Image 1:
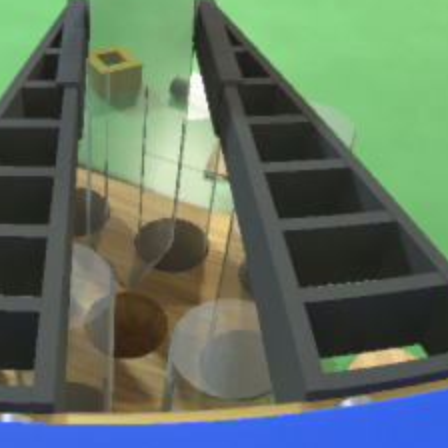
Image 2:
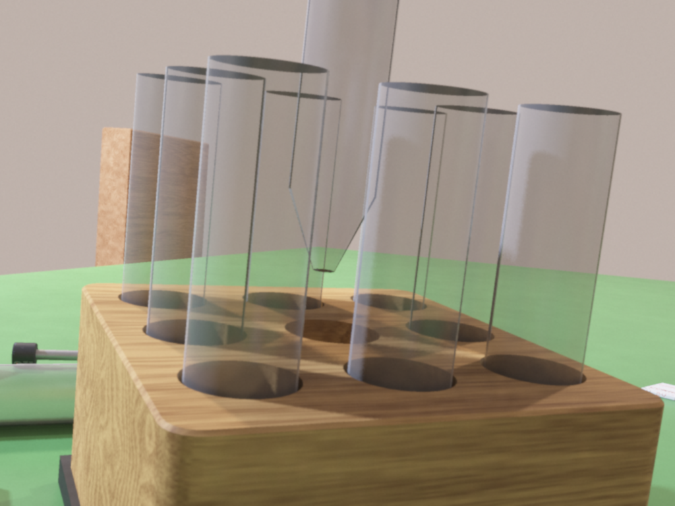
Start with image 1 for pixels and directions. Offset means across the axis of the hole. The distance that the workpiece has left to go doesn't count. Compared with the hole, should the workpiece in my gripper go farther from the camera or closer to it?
It should go closer to the camera.
